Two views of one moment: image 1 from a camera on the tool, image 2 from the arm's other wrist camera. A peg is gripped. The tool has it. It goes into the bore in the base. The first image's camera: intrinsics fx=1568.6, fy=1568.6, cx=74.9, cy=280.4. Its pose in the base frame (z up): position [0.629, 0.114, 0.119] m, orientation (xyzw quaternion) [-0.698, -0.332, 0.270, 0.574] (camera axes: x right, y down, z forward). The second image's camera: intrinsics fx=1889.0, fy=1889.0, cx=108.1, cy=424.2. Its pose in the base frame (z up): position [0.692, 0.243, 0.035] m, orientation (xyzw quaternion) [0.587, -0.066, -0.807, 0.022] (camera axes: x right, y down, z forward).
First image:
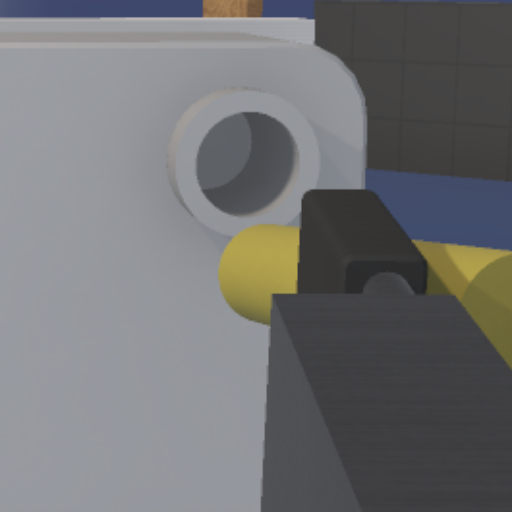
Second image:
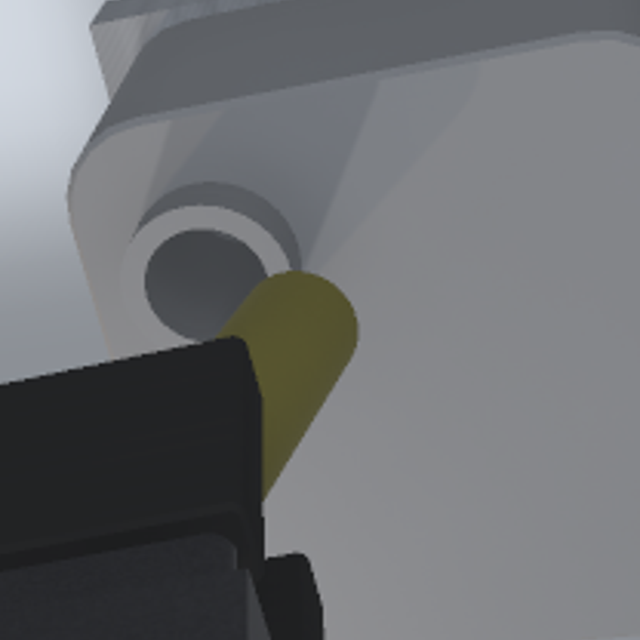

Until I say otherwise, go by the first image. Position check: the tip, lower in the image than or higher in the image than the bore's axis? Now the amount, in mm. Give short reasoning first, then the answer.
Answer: Tip at (265, 273), bore at (248, 164)
Gap along the axis ≈ 14.3 mm
Pushed straight in, it lands at (242, 254)
Its miss has a component of 89.9 px toward the bottom of the picture
Scale that way ≈ 6.8 px/mm
Offset = 89.9 / 6.8 = 13.2 mm
=> 13.2 mm lower

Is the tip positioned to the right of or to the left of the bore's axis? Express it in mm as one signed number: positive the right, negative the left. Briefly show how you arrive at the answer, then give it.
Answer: Tip at (265, 273), bore at (248, 164)
Gap along the axis ≈ 14.3 mm
Pushed straight in, it lands at (242, 254)
Its miss has a component of 4.2 px to the left
Scale that way ≈ 6.73 px/mm
Offset = 4.2 / 6.73 = 0.6 mm
=> -0.6

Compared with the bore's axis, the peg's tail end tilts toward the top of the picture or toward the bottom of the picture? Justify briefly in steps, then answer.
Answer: Tip at (265, 273)
50 mm back along its center line: (430, 306)
If it were straight, that would be at (378, 362)
The difference has a component of 53.0 px toward the top of the picture
At about 9.14 px/mm, that's 53.0 / 9.14 = 5.8 mm
Its tail end leans asin(5.8 / 50) = 7° that way, so its tip points toward the bottom of the picture
=> up

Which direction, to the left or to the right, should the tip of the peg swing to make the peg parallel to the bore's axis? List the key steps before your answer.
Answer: Tip at (265, 273)
50 mm back along its center line: (430, 306)
If it were straight, that would be at (378, 362)
The difference has a component of 51.8 px to the right
At about 9.07 px/mm, that's 51.8 / 9.07 = 5.7 mm
Its tail end leans asin(5.7 / 50) = 7° that way, so its tip points to the left
=> right
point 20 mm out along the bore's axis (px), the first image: (282, 183)
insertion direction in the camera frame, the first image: [-0.12, -0.19, 0.97]
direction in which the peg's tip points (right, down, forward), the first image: [-0.23, -0.07, 0.97]
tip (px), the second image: (299, 327)
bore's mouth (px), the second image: (206, 286)
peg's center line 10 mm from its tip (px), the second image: (276, 360)
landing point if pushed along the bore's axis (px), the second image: (313, 273)
